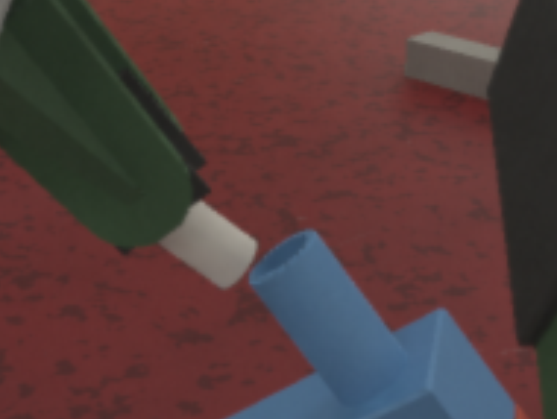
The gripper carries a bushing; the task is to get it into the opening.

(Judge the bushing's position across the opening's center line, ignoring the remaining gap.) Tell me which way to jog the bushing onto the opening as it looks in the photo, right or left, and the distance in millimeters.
Right, 6.9 millimeters

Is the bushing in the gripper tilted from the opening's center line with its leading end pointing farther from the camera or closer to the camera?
Farther

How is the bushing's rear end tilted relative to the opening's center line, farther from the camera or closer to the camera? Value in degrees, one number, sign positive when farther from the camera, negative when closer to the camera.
-8.3

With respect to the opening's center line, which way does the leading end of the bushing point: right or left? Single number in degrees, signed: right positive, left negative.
15.6

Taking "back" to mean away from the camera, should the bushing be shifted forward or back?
forward

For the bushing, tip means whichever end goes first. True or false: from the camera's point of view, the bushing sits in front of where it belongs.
False

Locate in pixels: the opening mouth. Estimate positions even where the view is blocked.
(280, 255)

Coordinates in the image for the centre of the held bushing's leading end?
(237, 263)

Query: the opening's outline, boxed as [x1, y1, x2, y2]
[255, 235, 307, 276]

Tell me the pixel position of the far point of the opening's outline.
(275, 249)

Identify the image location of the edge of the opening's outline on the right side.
(306, 235)

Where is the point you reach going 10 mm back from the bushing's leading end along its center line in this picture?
(194, 232)

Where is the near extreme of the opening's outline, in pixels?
(286, 261)

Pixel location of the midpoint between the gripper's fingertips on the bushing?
(166, 207)

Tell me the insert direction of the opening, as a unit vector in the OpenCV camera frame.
[0.59, 0.79, 0.15]

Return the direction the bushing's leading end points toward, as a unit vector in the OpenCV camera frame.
[0.75, 0.58, 0.30]

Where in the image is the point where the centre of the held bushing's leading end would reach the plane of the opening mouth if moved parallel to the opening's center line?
(243, 271)

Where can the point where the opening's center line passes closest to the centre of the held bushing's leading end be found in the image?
(275, 247)

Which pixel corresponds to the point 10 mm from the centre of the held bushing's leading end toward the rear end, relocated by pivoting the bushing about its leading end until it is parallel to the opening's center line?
(203, 219)
